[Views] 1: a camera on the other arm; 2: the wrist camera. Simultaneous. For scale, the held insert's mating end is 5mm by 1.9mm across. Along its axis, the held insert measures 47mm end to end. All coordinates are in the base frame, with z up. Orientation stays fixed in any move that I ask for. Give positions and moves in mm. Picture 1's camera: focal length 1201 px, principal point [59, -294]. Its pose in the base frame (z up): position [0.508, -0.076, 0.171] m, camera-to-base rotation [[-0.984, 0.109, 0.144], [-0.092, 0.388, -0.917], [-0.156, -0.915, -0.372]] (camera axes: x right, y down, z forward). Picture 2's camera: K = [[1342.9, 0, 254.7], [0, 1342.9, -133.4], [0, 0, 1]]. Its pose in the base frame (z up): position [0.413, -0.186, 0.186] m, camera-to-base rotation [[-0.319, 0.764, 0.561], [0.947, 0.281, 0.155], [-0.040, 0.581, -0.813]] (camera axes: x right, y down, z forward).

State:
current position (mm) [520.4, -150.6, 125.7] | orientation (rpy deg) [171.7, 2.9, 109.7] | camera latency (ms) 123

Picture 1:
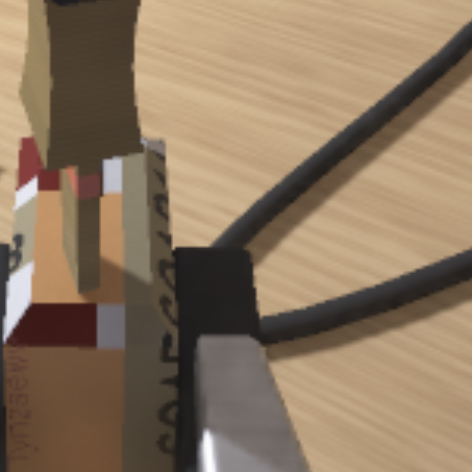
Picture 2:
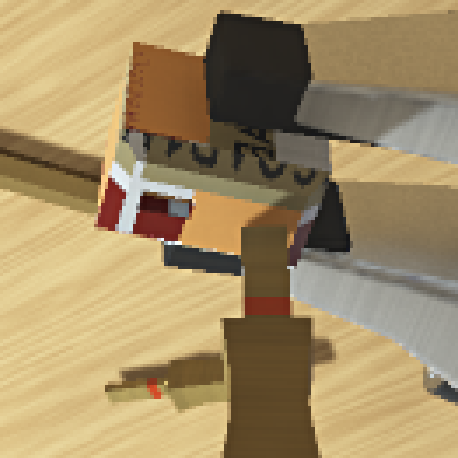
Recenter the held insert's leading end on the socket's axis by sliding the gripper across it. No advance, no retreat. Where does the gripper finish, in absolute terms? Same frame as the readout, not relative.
[520.2, -161.9, 125.7]

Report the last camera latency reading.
123 ms

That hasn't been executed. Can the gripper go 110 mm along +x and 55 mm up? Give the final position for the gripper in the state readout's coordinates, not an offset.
[630.4, -150.6, 180.7]
